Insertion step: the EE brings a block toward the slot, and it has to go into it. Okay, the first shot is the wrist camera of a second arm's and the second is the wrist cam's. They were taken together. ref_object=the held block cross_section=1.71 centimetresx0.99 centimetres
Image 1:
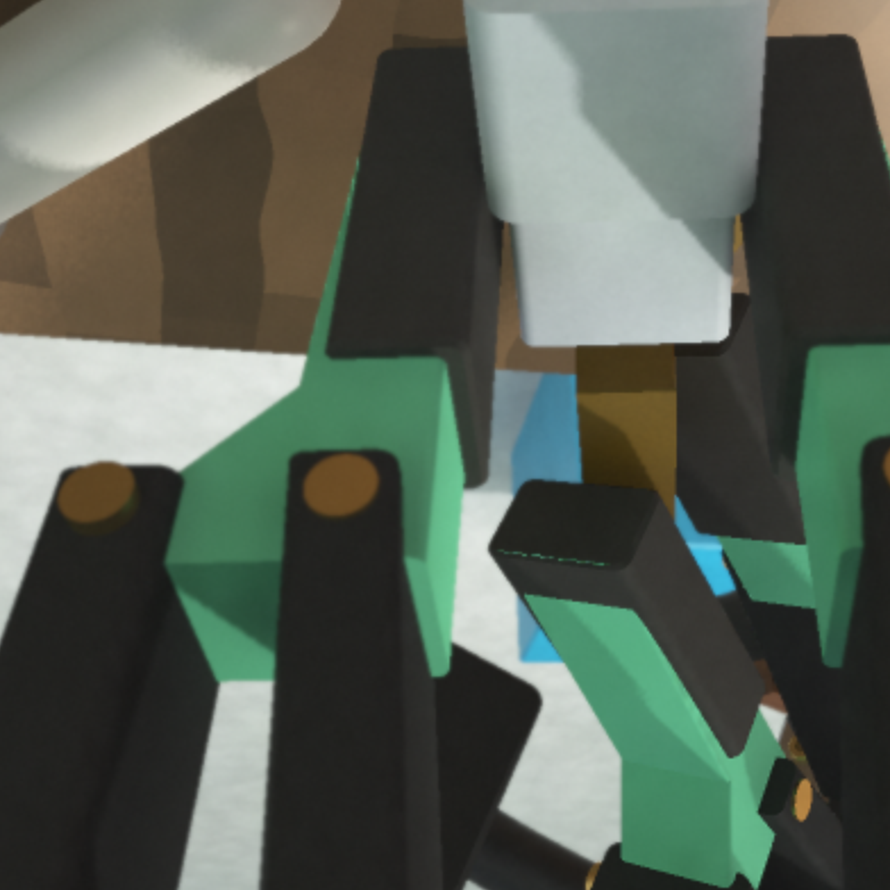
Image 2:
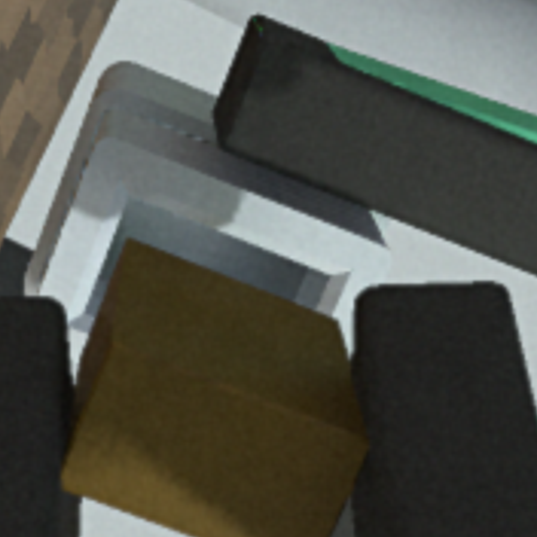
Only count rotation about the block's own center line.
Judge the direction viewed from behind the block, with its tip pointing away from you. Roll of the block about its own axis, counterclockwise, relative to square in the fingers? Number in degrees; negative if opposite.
-24
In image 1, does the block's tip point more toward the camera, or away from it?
toward
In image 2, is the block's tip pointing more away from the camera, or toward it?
away
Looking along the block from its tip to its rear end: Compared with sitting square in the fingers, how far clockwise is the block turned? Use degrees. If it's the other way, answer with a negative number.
-24
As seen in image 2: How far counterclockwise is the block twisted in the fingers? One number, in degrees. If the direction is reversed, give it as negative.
-24
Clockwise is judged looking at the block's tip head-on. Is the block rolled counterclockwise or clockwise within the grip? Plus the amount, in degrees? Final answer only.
counterclockwise, 24°
